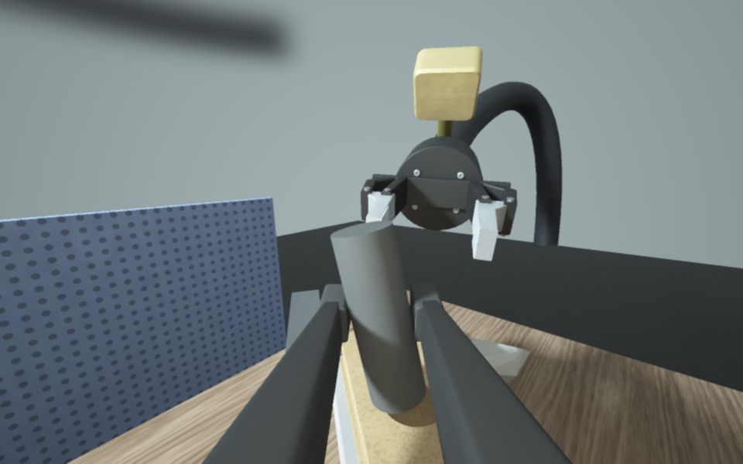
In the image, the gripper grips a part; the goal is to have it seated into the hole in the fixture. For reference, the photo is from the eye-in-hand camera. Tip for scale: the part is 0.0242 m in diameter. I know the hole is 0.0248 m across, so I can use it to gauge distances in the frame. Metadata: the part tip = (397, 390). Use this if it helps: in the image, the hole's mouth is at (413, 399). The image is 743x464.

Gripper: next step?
Swing the part's top 11 deg right, pivoting on its tip. Move the part 7 mm right and 2 mm to the far side. Then push it straight in.
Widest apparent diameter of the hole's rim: 58 px
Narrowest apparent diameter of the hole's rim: 44 px
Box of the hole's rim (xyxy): [385, 379, 442, 424]
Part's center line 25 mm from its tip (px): (386, 338)
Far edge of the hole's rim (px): (412, 379)
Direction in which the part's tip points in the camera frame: [0.21, 0.96, 0.19]
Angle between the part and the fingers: 98 deg
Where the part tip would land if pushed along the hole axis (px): (397, 401)
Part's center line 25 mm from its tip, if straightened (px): (397, 337)
